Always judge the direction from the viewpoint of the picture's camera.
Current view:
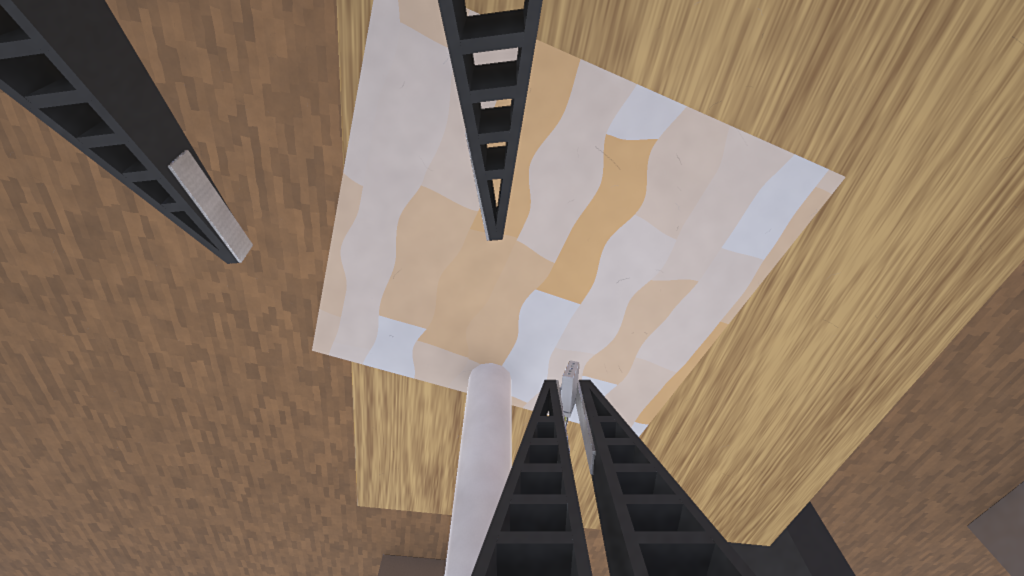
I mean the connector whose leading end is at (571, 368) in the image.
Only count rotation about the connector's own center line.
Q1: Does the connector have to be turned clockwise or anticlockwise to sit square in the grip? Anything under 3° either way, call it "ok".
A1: Anticlockwise

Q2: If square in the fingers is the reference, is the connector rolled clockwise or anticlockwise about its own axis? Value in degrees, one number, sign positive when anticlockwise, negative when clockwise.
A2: -20

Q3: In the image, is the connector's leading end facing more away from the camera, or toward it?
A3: Toward
